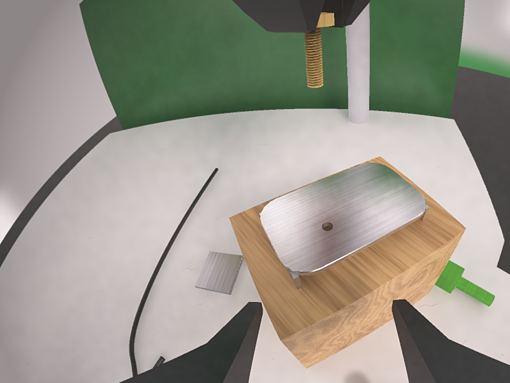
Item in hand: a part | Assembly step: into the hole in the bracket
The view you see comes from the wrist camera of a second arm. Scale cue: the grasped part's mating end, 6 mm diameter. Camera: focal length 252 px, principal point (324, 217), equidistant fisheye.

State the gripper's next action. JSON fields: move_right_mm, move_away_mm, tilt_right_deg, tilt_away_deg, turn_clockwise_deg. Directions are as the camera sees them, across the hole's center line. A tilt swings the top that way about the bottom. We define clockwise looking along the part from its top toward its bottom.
{"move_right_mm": -0.3, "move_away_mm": 2.7, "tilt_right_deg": -2, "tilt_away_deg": 2, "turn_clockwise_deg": 0}
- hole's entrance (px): (327, 226)
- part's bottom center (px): (315, 85)
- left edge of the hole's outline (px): (321, 227)
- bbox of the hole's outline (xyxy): [321, 222, 333, 230]
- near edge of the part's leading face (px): (315, 87)
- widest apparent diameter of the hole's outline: 11 px
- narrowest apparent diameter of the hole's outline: 9 px
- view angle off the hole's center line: 40.6 degrees
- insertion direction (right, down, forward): [0.07, 0.68, 0.73]
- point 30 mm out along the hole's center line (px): (323, 186)
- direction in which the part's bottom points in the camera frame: [0.03, 0.65, 0.76]
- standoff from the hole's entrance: 80.9 mm
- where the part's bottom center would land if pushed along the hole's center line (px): (328, 230)
